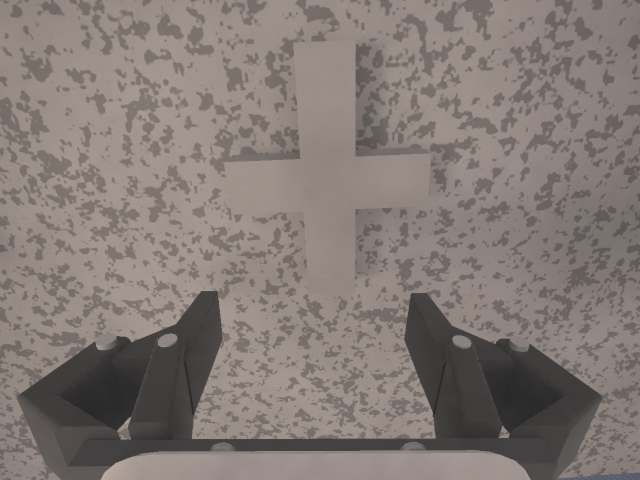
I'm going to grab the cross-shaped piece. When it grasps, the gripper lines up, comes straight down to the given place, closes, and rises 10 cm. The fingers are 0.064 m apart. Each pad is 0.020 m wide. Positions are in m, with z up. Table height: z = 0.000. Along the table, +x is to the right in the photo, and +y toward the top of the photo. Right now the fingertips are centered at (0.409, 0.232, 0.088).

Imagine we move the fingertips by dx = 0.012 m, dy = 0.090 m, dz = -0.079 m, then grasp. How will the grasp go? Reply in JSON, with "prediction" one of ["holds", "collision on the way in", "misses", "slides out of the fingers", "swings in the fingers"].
{"prediction": "holds"}
